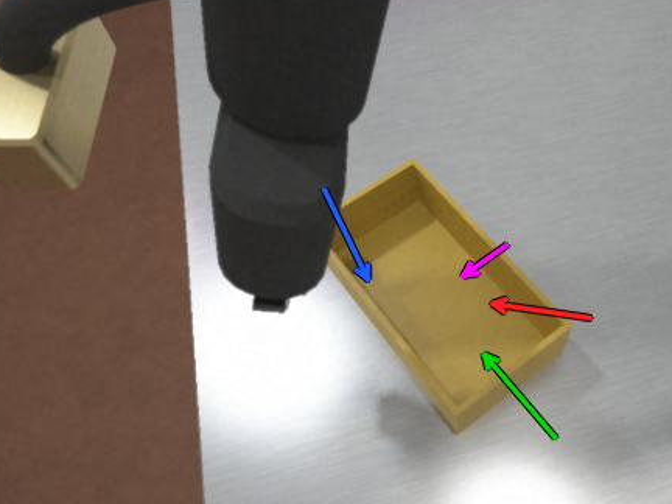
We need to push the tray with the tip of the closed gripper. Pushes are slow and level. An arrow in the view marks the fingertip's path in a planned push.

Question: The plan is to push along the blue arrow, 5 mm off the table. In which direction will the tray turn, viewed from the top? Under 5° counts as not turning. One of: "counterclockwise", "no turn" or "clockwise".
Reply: counterclockwise
